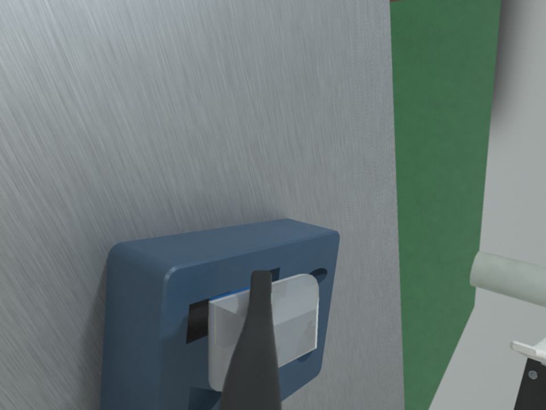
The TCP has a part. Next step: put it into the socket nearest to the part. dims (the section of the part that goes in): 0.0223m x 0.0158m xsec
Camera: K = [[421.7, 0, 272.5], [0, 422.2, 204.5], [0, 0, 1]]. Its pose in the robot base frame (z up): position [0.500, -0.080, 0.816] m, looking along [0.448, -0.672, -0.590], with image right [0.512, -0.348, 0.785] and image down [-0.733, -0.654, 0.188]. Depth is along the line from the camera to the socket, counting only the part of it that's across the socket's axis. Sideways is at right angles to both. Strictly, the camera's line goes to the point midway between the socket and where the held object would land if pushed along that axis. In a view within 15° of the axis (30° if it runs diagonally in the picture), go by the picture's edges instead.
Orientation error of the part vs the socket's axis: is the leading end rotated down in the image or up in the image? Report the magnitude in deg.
down, 0.4°
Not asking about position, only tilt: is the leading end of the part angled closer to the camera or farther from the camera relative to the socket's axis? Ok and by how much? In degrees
farther, 8.1°
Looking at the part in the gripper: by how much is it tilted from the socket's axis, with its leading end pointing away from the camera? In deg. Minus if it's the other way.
8.1
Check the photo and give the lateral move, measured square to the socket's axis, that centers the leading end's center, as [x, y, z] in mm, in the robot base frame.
[-4.7, -4.2, 0.0]
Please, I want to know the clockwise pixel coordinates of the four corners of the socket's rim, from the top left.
(189, 304), (230, 291), (227, 327), (185, 344)
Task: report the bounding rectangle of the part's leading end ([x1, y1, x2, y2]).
[208, 285, 252, 338]
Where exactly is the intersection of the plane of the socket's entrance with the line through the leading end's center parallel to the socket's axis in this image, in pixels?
(211, 301)
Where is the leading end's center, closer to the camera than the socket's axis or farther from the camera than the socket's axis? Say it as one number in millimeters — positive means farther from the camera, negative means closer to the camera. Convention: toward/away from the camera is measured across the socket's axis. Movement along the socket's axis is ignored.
-3.0
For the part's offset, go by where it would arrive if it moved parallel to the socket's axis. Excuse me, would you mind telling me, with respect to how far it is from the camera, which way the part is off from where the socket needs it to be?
Too near the camera
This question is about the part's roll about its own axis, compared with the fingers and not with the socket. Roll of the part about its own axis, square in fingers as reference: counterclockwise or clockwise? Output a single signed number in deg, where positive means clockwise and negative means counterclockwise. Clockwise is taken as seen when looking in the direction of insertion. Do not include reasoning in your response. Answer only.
11.4
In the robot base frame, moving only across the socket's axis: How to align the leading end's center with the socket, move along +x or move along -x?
-x
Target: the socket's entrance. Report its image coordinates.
(209, 316)
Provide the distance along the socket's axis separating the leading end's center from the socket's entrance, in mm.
10.9 mm
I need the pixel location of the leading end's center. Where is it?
(231, 310)
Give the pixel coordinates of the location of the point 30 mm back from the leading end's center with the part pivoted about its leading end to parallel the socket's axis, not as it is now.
(295, 340)
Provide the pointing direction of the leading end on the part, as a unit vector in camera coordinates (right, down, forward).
[-0.71, -0.12, 0.69]
